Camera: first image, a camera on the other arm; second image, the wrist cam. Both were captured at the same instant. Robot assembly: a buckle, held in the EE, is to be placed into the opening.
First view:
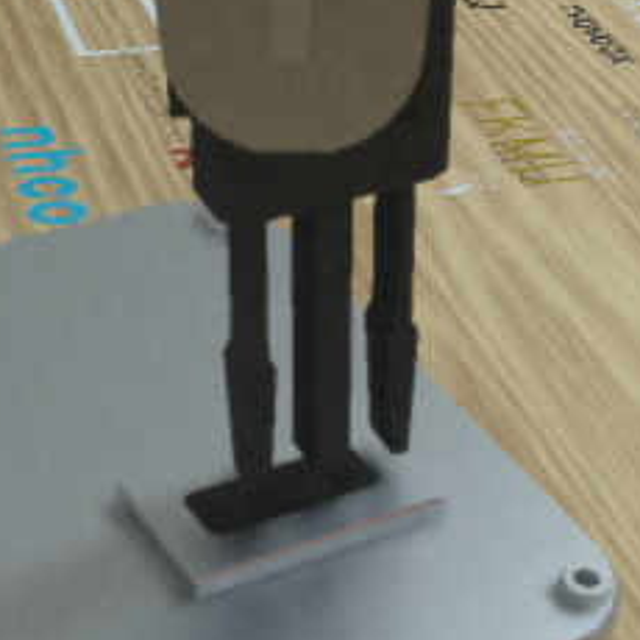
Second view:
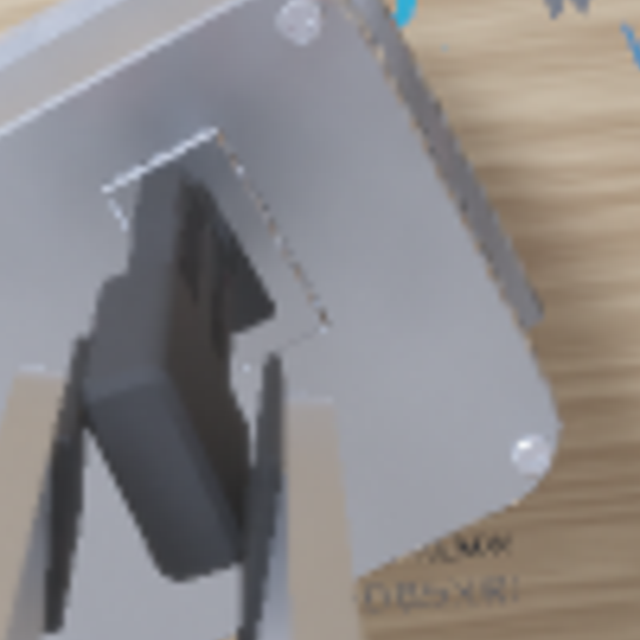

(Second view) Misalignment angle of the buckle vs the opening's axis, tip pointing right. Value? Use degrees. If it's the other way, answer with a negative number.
1

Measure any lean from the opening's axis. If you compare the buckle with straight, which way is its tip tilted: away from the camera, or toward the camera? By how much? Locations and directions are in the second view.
Toward the camera, 7 degrees

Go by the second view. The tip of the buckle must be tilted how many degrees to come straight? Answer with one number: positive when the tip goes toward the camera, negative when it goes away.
-7°
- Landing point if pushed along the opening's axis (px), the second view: (189, 228)
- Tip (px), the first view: (321, 457)
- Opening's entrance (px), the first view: (282, 489)
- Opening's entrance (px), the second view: (217, 259)

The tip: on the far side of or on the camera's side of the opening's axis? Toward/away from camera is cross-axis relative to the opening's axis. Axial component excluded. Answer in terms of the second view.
Camera's side

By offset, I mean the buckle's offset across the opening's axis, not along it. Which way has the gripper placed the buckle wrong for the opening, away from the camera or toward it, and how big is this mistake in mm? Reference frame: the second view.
Toward the camera, 3.4 mm.
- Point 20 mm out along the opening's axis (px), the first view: (308, 308)
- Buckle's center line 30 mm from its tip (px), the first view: (321, 172)
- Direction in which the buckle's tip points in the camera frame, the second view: [0.11, -0.46, 0.88]

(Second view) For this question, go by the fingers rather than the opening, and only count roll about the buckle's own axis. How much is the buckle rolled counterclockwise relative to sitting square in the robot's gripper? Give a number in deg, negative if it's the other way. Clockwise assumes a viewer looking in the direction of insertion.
27

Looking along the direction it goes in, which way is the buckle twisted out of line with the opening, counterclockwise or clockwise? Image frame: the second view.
It's twisted 8° clockwise out of line.

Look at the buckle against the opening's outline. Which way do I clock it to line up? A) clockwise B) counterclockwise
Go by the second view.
B
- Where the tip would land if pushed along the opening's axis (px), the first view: (319, 468)
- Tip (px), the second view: (188, 232)
